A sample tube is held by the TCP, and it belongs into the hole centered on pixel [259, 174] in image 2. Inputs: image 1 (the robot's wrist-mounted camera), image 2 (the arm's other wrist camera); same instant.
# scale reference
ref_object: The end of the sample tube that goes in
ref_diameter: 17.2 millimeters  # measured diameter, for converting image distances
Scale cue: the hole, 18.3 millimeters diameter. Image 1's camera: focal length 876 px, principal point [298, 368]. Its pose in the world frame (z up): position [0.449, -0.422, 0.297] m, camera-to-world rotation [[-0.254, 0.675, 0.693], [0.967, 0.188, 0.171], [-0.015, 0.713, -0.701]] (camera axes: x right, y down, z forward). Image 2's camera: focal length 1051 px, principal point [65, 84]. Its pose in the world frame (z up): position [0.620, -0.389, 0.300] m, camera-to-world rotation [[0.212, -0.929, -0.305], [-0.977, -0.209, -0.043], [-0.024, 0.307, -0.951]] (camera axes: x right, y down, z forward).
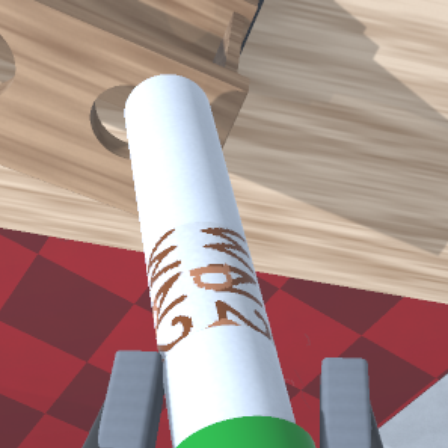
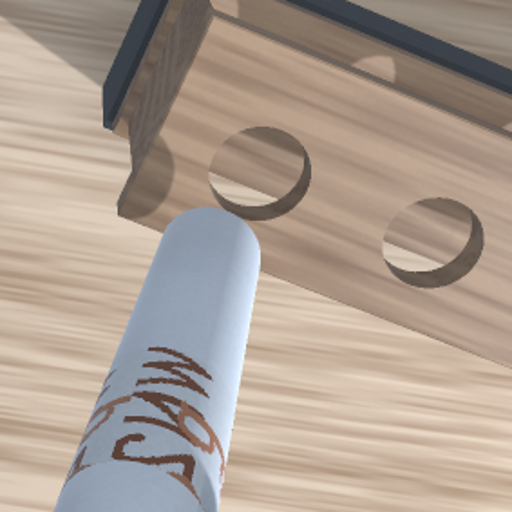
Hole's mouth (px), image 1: [132, 123]
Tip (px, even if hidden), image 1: [167, 111]
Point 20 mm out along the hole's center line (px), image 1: [117, 175]
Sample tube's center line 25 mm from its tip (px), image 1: [182, 183]
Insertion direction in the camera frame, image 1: [0.01, -0.71, 0.70]
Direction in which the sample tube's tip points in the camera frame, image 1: [-0.21, -0.72, 0.66]
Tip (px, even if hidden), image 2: [210, 251]
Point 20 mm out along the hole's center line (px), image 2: [278, 222]
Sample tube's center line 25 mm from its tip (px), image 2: [190, 321]
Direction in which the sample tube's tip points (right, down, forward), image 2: [0.25, -0.27, 0.93]
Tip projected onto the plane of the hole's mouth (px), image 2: [203, 223]
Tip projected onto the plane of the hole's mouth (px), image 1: [173, 84]
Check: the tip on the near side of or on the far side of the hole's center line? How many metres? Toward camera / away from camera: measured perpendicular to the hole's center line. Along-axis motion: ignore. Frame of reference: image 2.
Far side, 0.006 m
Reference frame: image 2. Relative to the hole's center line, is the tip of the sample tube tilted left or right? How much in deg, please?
Right, 12°
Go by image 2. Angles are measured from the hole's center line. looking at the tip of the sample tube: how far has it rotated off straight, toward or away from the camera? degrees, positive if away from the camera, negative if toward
+6°
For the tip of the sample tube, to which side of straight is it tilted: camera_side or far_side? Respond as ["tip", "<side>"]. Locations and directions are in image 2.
["tip", "far_side"]
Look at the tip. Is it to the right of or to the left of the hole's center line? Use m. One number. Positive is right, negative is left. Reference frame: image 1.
0.006
